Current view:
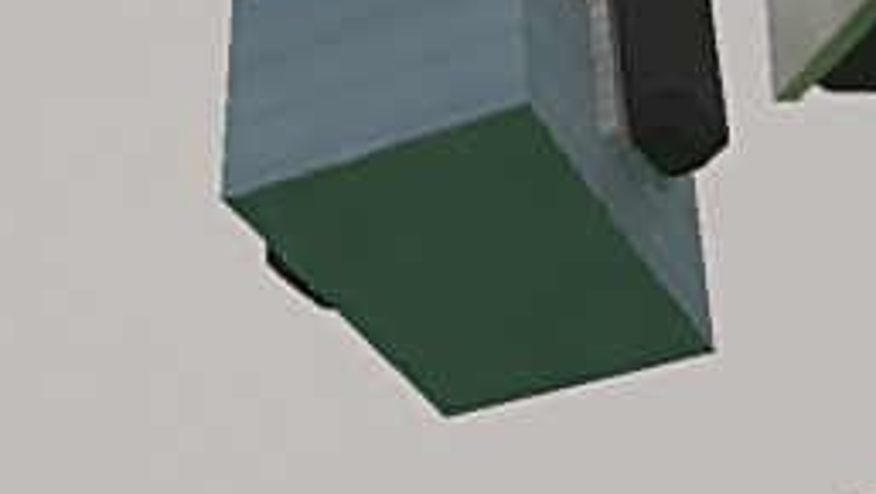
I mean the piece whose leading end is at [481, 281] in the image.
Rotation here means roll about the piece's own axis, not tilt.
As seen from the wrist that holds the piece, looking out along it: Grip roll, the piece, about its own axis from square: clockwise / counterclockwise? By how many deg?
8° counterclockwise

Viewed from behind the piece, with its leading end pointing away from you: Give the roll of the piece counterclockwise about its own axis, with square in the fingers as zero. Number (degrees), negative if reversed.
8
